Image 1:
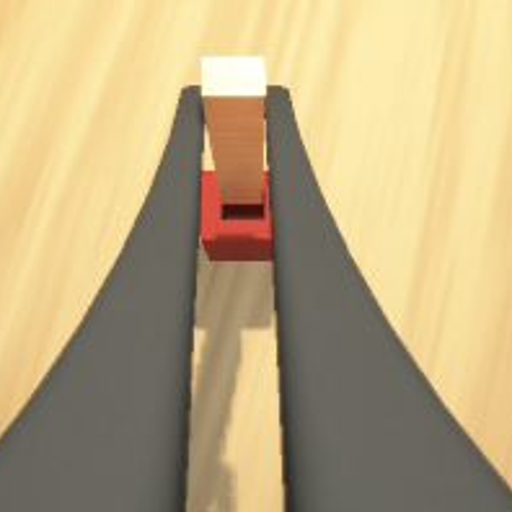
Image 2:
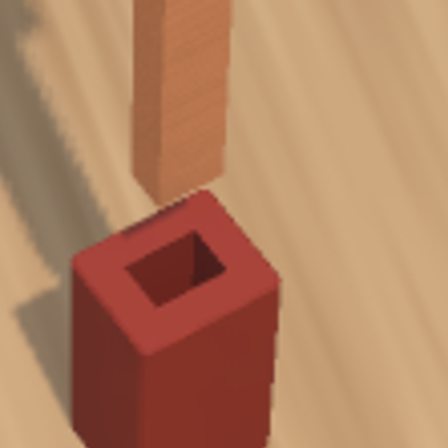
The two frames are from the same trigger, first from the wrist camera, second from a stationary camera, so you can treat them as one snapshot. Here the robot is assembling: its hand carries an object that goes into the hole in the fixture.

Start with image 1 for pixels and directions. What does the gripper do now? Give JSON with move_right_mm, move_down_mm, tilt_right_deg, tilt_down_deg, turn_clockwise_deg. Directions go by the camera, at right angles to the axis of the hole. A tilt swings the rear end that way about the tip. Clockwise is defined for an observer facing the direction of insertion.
{"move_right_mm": 0.0, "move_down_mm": -0.5, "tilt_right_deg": 0, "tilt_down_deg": 0, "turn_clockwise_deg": 0}
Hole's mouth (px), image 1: (243, 204)
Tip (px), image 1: (241, 190)
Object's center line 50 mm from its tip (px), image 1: (235, 117)
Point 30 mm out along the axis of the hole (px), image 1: (240, 171)
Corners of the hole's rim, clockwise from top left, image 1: (221, 190), (264, 189), (265, 219), (221, 219)
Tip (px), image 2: (177, 174)
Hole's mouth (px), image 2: (175, 268)
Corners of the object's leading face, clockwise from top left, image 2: (130, 174), (195, 140), (223, 175), (158, 208)
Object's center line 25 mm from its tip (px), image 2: (182, 18)
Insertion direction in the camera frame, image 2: [0.01, 0.47, 0.88]
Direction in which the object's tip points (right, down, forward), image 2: [0.01, 0.47, 0.88]
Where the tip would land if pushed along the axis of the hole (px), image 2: (173, 265)
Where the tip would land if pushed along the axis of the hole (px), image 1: (243, 207)

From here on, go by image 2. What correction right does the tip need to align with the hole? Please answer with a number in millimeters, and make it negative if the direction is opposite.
0.3
